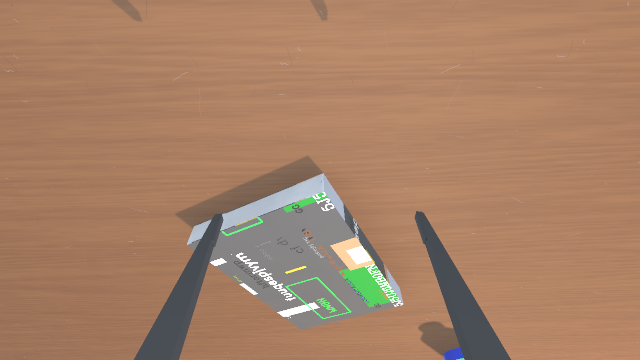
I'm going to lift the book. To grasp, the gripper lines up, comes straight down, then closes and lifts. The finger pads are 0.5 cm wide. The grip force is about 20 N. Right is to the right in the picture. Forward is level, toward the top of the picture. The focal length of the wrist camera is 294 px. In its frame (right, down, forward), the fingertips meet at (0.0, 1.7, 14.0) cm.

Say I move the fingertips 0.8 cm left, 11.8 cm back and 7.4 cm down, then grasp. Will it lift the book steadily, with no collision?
No.

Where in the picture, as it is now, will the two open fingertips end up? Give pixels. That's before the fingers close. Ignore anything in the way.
(259, 243) and (358, 241)

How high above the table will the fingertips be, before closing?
0.7 cm
